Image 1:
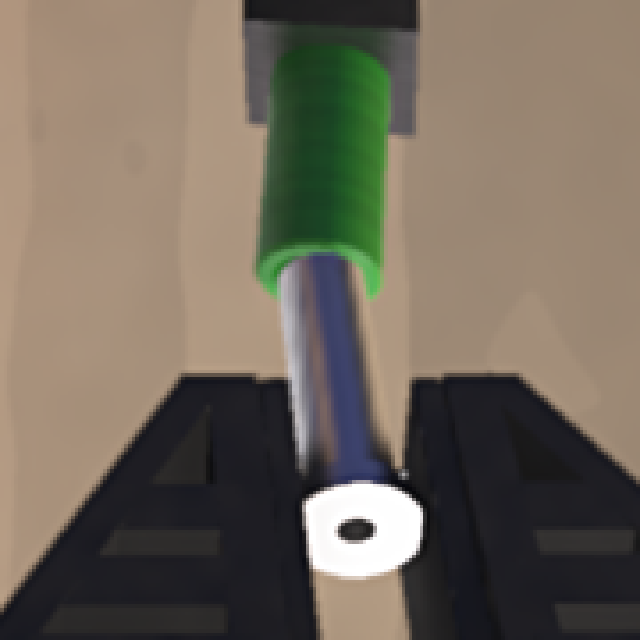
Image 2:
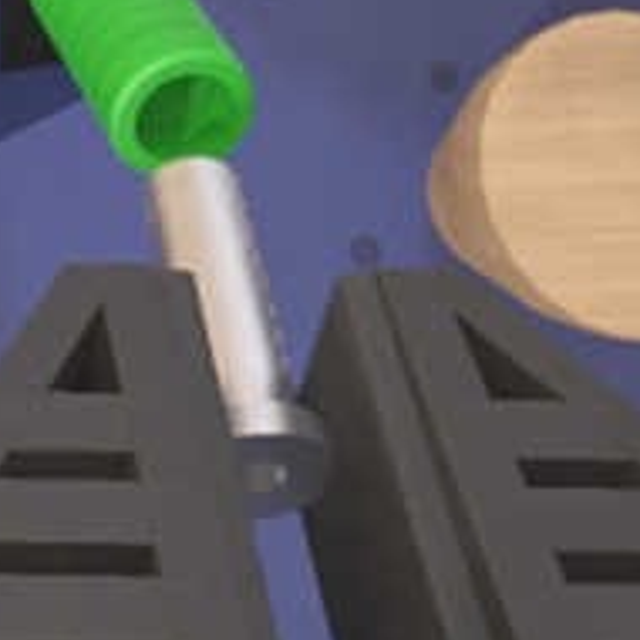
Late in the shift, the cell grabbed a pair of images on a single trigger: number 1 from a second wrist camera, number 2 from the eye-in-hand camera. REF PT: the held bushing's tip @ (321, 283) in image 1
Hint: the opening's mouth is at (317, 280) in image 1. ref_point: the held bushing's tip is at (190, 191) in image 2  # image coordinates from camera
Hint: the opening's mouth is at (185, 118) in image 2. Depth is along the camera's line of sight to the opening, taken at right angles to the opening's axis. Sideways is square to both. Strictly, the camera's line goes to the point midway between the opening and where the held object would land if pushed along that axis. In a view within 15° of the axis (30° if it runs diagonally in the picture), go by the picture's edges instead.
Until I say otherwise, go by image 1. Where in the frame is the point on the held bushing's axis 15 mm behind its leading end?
(346, 455)
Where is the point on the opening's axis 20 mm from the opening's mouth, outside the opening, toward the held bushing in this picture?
(300, 544)
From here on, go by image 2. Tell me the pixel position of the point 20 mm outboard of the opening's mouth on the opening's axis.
(316, 320)
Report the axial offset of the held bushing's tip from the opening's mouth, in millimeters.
2.6
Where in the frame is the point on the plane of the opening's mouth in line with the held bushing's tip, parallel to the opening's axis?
(176, 168)
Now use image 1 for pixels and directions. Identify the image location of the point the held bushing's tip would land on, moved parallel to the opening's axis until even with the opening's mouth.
(323, 252)
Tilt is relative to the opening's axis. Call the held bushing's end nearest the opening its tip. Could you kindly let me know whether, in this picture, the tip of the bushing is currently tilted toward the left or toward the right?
The tip is tilted toward the left.
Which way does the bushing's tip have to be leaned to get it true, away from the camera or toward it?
Toward
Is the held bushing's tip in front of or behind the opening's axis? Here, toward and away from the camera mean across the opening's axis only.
in front
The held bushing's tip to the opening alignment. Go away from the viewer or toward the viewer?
away
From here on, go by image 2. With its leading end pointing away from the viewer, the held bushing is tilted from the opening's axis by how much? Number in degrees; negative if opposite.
-6
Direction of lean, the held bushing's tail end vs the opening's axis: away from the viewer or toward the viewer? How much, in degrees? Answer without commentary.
6° away
